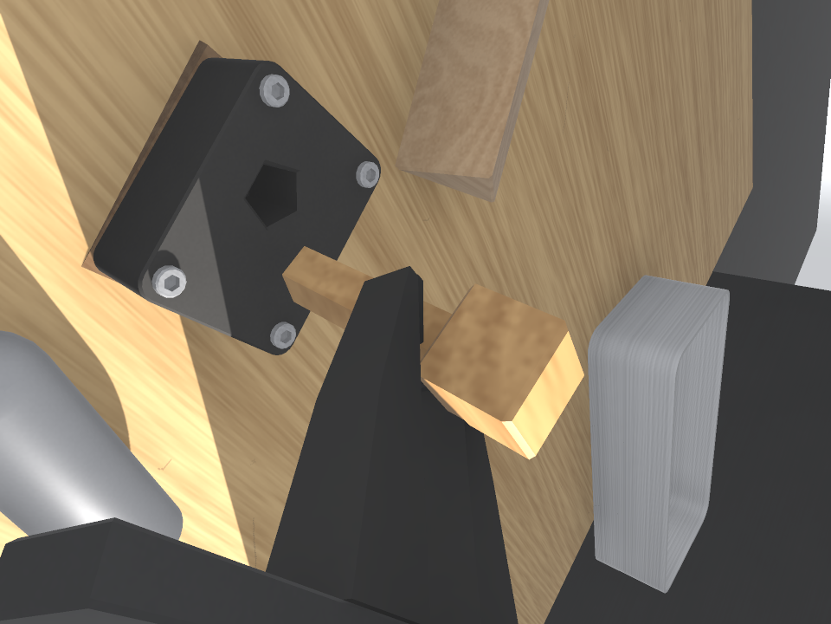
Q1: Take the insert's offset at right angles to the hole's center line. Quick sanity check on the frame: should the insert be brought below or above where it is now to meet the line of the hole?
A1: Above
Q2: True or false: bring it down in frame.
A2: False
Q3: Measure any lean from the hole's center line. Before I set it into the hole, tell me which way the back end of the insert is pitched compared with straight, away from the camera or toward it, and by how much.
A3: Away from the camera by 4.3°
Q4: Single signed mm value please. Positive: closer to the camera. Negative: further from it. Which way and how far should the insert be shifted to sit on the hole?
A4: 6.2
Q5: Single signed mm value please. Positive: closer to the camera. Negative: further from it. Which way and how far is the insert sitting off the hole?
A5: -6.2
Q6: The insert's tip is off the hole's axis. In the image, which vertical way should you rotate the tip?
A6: Down
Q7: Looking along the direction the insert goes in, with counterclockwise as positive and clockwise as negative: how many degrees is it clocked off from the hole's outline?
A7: -11.1°
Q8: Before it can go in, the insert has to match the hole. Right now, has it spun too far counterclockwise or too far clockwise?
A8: clockwise
